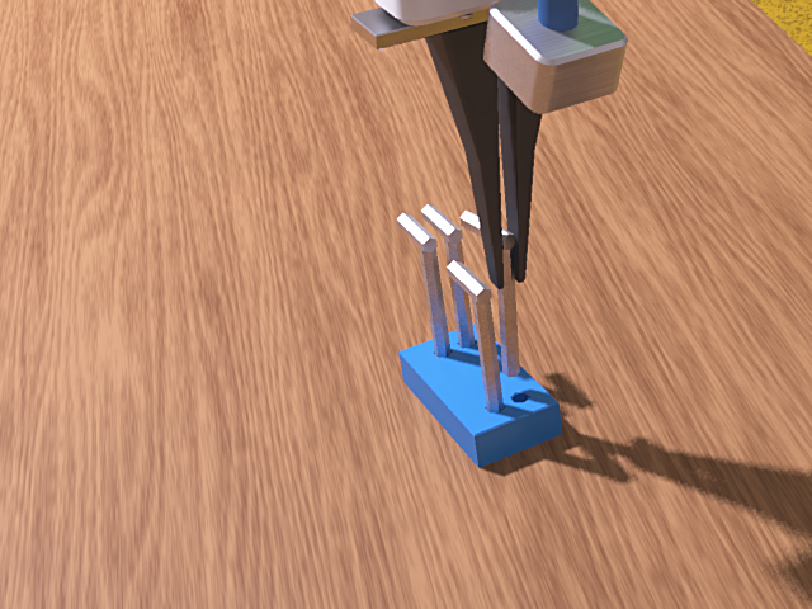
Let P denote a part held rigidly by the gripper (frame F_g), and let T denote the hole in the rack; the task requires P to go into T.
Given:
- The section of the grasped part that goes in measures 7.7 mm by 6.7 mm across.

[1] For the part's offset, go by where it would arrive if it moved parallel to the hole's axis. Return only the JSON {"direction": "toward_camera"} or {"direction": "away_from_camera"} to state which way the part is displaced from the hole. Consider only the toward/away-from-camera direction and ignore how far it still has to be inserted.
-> {"direction": "away_from_camera"}
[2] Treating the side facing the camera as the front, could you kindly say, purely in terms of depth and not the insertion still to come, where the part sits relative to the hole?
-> Behind it
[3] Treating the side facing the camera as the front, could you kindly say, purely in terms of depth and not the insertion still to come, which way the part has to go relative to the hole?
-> Toward the front
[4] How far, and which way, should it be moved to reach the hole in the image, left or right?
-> 2.6 mm right
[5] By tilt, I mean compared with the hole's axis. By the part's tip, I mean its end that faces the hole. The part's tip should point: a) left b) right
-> b
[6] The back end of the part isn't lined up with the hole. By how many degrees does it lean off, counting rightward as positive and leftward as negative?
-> +2.9°
